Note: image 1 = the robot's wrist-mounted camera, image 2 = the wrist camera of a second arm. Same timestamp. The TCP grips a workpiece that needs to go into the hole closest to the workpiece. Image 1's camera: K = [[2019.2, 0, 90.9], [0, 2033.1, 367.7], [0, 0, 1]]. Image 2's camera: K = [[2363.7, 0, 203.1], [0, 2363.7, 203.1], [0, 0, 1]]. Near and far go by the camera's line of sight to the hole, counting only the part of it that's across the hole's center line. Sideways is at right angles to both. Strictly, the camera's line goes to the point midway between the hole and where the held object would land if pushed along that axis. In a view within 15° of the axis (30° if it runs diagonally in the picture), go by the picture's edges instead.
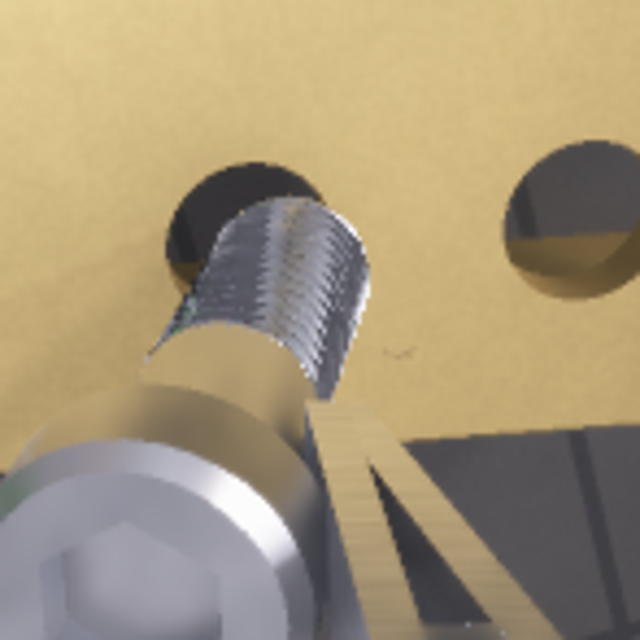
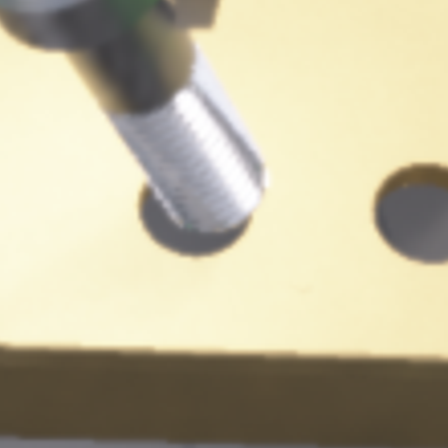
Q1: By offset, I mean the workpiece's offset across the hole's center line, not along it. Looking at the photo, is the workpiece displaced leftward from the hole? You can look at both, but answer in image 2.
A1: No
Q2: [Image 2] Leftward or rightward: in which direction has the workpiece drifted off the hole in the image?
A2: Rightward
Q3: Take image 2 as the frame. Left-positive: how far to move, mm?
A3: 2.2 mm
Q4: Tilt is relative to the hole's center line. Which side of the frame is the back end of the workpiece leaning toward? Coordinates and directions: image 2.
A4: Left
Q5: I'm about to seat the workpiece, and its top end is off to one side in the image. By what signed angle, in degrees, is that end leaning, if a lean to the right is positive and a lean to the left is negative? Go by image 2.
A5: -20.0°
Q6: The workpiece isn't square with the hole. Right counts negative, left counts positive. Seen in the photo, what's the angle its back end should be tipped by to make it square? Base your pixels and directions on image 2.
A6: -20.0°
